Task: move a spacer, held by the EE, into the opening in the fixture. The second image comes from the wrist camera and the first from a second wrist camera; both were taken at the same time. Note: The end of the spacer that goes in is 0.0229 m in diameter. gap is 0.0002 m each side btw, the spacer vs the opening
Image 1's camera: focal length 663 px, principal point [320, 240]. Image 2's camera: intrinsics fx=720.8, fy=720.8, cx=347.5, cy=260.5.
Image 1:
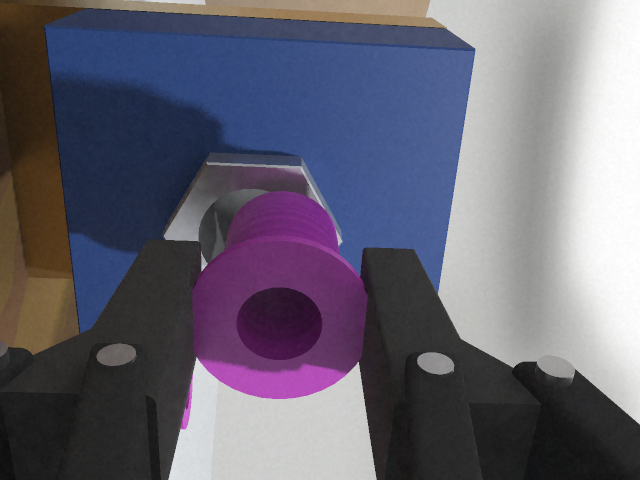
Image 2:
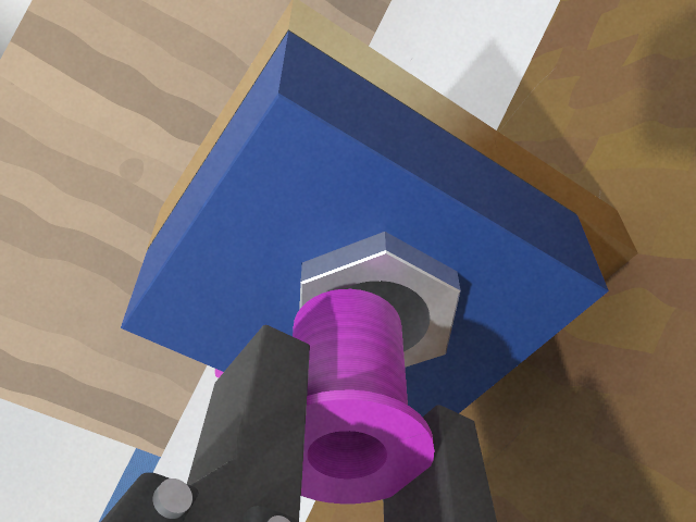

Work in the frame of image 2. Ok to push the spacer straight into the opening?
Not yet. Shift the spacer 6 mm to the right and 2 mm further from the camera. Then push it straight in.
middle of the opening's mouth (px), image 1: [252, 239]
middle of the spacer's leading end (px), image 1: [282, 242]
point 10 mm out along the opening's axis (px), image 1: [249, 260]
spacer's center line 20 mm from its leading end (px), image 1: [280, 289]
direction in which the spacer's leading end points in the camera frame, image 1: [-0.03, -0.43, 0.90]
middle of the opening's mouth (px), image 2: [376, 320]
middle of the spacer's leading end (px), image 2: [347, 329]
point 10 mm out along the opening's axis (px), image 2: [377, 354]
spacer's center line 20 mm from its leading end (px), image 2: [347, 404]
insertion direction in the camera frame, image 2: [0.00, -0.64, 0.77]
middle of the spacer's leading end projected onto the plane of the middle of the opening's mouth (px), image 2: [347, 313]
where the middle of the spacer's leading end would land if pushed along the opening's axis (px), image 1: [282, 232]

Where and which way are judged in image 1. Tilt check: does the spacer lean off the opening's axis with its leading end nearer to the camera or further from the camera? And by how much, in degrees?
0 deg
